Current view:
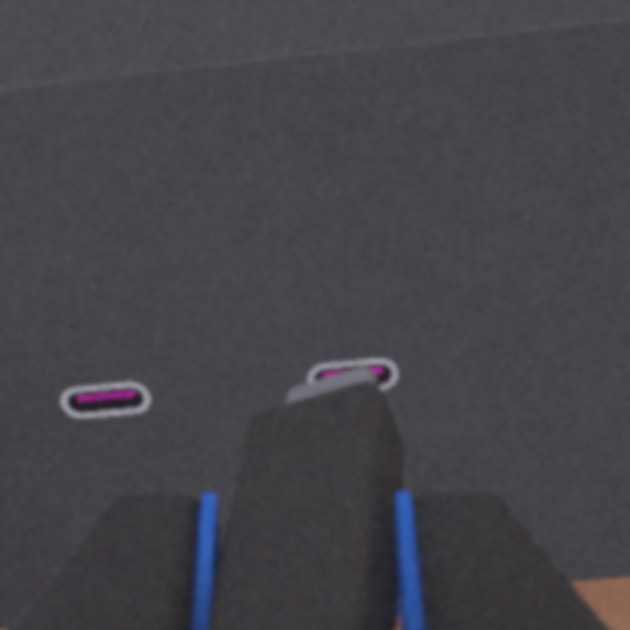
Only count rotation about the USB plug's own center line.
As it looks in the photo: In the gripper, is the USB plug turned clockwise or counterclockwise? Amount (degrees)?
counterclockwise, 21 deg
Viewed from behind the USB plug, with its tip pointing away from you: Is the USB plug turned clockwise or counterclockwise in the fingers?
counterclockwise
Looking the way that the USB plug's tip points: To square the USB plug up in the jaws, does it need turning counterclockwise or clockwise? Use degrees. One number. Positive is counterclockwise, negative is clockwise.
-21
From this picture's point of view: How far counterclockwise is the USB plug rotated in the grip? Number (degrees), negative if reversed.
21
